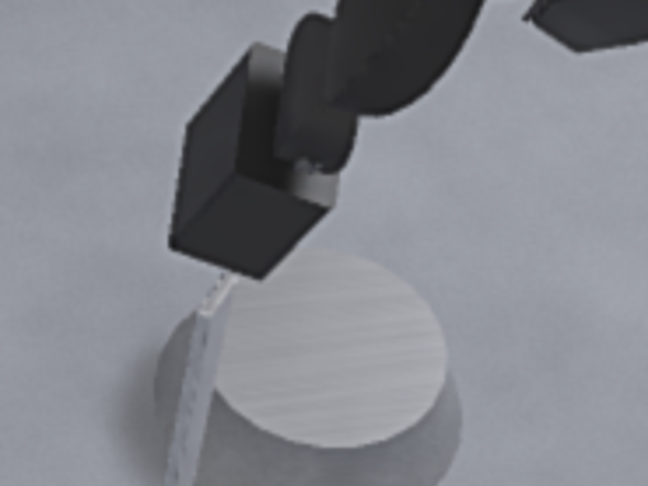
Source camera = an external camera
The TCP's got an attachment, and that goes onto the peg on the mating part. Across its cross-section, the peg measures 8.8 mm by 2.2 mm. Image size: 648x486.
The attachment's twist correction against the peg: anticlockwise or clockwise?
The twist correction is clockwise.
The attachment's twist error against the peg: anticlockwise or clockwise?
The twist error is anticlockwise.
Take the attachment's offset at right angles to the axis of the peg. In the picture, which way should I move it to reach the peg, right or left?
right
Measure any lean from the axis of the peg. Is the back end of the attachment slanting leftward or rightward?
It slants rightward.
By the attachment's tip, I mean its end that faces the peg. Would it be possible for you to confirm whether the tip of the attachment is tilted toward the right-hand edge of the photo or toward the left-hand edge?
It is tilted toward the left-hand edge.
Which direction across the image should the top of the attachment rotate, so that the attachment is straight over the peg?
Left
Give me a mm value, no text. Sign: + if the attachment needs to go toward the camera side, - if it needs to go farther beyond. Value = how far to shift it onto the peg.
-11.0
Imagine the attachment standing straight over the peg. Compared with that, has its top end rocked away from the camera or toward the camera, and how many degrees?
Toward the camera, 6 degrees.
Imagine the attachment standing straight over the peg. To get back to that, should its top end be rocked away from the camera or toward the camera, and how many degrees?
Away from the camera, 6 degrees.
